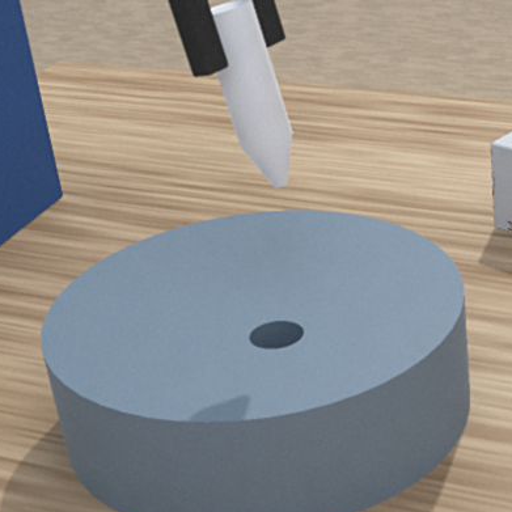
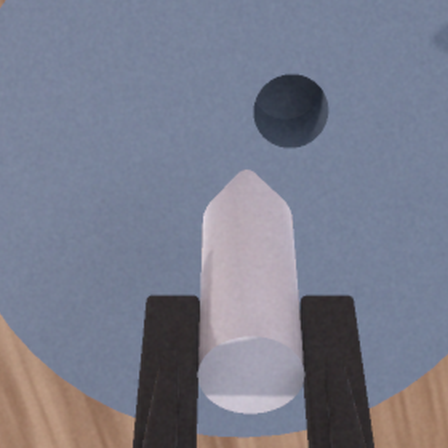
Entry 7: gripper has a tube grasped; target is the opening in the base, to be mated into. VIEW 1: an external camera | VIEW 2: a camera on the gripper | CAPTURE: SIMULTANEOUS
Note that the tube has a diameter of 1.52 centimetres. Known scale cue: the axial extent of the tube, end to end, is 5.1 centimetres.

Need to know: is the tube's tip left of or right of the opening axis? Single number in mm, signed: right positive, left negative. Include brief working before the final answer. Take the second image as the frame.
Tip at [246, 178], opening at [291, 111]
Gap along the axis ≈ 44.2 mm
Pushed straight in, it lands at [244, 111]
Its miss has a component of 46.4 px left
Scale that way ≈ 4.61 px/mm
Offset = 46.4 / 4.61 = 10.1 mm
Final answer: -10.1
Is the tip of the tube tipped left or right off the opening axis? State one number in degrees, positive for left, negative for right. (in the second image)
-1
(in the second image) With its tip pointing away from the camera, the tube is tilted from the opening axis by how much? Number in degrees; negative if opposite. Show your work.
Tip at [246, 178]
50 mm back along its center line: [251, 370]
If it were straight, that would be at [250, 299]
The difference has a component of 75.7 px away from the camera
At about 6.32 px/mm, that's 75.7 / 6.32 = 12.0 mm
Its rear end leans asin(12.0 / 50) = 14° that way, so its tip points toward the camera
Final answer: -14
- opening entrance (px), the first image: [276, 334]
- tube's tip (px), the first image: [281, 185]
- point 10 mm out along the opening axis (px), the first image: [272, 305]
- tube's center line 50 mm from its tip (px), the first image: [225, 12]
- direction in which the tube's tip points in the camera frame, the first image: [0.27, 0.88, 0.39]
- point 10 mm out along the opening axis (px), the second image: [293, 124]
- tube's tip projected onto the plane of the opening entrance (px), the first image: [298, 319]
